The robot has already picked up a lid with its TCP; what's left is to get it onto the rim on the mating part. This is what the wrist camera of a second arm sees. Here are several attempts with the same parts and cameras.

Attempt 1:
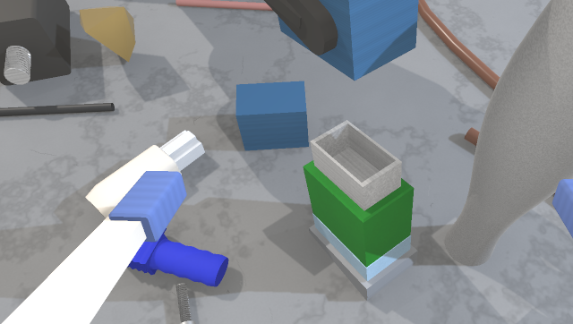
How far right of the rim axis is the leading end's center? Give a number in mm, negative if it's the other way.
0
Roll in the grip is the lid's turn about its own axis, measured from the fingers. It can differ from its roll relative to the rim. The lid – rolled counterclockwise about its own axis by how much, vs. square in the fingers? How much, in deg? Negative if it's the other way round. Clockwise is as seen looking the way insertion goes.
0
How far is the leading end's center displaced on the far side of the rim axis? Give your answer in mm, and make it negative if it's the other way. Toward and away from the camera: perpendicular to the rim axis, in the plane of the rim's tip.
0

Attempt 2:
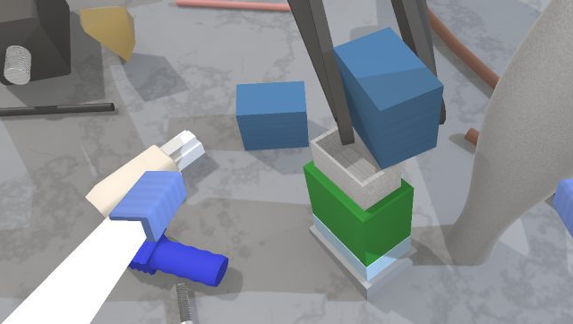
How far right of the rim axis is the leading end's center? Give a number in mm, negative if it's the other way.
10
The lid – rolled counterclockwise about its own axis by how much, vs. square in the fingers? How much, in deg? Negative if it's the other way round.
13
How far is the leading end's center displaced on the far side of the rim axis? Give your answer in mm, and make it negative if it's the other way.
8

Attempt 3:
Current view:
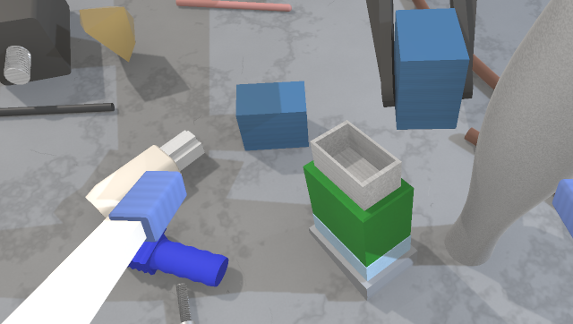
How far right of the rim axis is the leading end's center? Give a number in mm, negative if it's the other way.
22
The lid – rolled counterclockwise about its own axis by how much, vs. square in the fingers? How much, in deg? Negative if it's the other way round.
3
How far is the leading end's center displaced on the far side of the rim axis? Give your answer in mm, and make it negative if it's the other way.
22
